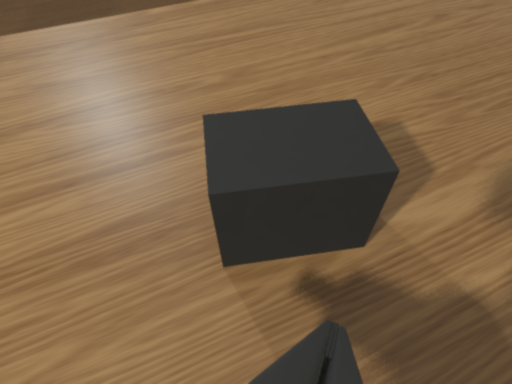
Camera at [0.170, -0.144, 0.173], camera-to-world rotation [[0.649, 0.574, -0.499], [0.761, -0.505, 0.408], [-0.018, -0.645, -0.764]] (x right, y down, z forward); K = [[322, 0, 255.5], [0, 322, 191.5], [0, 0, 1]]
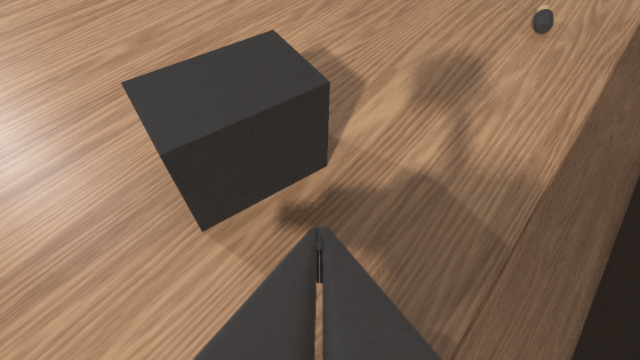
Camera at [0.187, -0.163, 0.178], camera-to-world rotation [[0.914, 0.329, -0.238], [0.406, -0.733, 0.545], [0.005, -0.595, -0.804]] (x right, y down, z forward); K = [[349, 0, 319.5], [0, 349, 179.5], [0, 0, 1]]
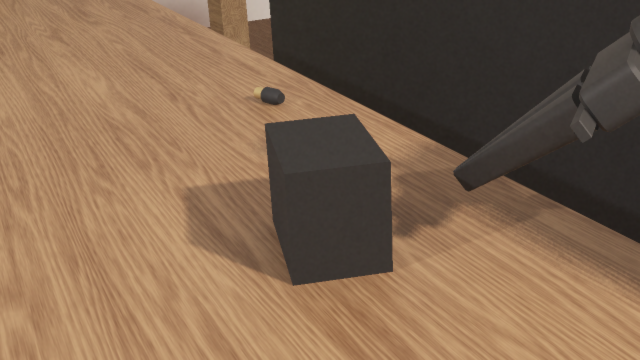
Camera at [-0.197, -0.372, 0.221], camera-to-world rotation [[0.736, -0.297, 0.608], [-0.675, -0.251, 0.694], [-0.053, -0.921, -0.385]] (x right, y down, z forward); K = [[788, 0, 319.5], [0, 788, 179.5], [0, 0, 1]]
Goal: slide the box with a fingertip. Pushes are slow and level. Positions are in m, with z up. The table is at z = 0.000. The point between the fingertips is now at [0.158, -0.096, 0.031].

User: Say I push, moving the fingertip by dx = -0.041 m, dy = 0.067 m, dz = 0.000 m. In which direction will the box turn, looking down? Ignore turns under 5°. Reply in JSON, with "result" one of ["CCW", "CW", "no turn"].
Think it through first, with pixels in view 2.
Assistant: The push goes from [319, 242] to [303, 122].
In view 2, it goes mostly up.
The center of mass is at [238, 129].
The push's line passes right of the center of mass.
Pushing up, right of the center of mass, turns it counterclockwise.
Answer: {"result": "CCW"}
